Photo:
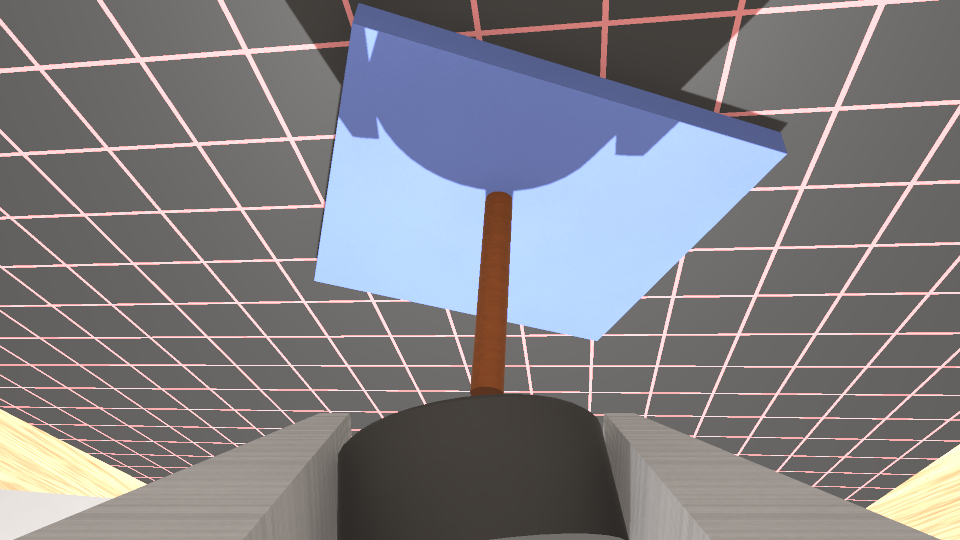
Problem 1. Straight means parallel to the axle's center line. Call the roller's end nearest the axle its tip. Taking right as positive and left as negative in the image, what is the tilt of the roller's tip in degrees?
-11°
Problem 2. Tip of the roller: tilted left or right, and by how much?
Left by 11°
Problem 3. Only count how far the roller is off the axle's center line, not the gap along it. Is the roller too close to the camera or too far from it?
Too close
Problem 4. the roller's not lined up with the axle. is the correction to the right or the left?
to the right
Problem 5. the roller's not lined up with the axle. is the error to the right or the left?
to the left
